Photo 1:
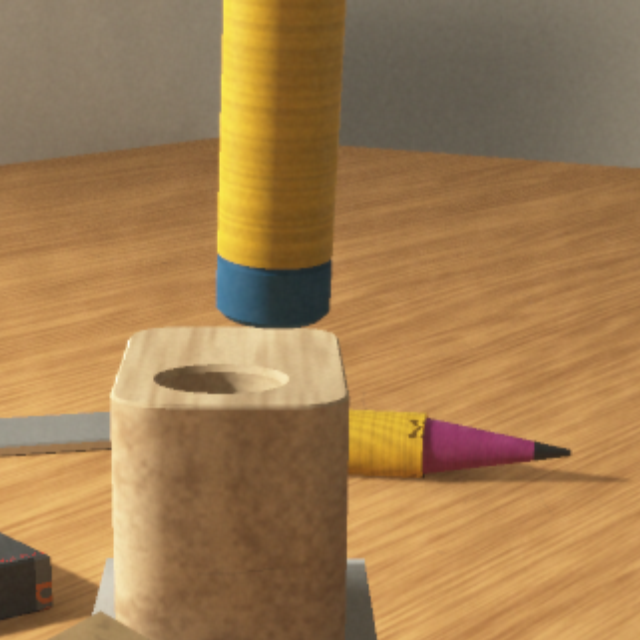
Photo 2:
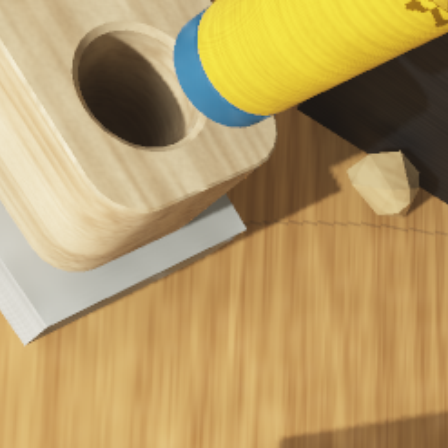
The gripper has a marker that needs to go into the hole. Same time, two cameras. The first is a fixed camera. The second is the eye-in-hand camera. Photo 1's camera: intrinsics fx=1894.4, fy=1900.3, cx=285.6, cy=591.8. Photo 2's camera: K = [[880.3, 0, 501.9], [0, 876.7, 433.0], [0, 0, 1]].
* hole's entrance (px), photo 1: [221, 378]
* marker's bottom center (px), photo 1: [272, 313]
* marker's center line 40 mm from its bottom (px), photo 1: [284, 24]
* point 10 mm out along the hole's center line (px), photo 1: [220, 310]
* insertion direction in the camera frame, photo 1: [-0.01, 0.95, 0.32]
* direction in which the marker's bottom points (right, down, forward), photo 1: [-0.04, 0.89, 0.45]
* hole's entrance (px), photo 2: [143, 86]
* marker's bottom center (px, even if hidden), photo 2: [224, 73]
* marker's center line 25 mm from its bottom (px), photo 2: [312, 20]
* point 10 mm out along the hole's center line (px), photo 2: [163, 60]
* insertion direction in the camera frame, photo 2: [-0.61, 0.07, 0.79]
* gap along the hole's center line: 1.1 cm
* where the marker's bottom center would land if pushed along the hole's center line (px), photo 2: [200, 99]
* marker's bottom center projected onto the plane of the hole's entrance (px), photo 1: [272, 385]
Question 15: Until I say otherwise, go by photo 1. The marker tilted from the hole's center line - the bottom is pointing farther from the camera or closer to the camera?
farther
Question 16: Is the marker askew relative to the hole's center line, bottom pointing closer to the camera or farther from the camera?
farther
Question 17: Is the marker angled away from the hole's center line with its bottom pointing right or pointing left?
left
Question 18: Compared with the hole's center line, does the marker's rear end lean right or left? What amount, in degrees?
right, 2 degrees
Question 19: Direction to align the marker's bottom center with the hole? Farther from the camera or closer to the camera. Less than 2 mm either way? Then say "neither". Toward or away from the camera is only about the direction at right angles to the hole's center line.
farther
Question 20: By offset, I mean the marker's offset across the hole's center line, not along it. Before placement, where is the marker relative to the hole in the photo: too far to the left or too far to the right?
It's too far to the right.
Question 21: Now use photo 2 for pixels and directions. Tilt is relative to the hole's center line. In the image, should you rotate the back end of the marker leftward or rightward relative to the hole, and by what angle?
Leftward, 6°
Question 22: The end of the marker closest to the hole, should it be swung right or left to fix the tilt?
It should be swung right.
